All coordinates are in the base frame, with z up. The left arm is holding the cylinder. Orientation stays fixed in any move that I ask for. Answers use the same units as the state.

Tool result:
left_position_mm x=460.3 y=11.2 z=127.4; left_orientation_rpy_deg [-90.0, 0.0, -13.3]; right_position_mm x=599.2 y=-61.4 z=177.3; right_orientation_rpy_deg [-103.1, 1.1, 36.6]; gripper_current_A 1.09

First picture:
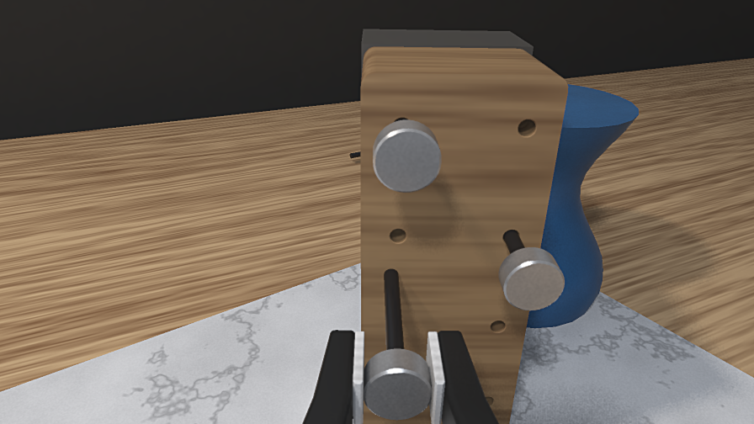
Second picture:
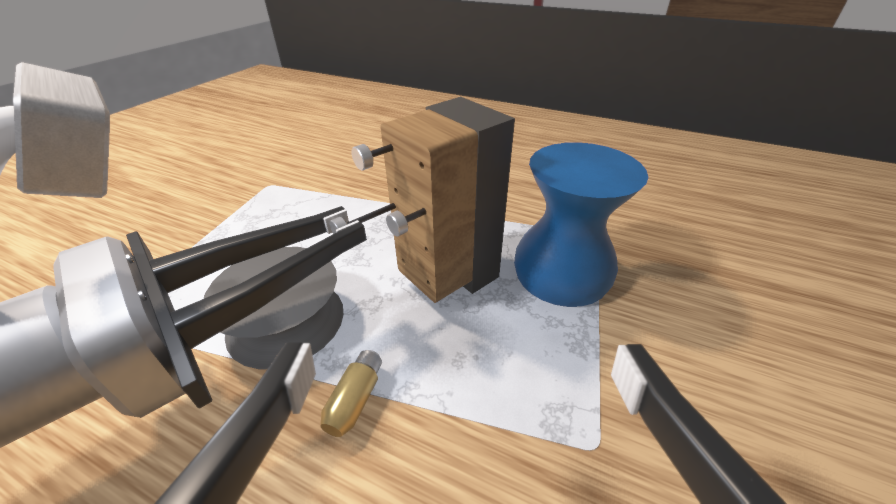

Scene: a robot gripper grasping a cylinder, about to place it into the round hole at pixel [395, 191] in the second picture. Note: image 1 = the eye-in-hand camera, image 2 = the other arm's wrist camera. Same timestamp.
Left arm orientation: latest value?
[-90.0, 0.0, -13.3]
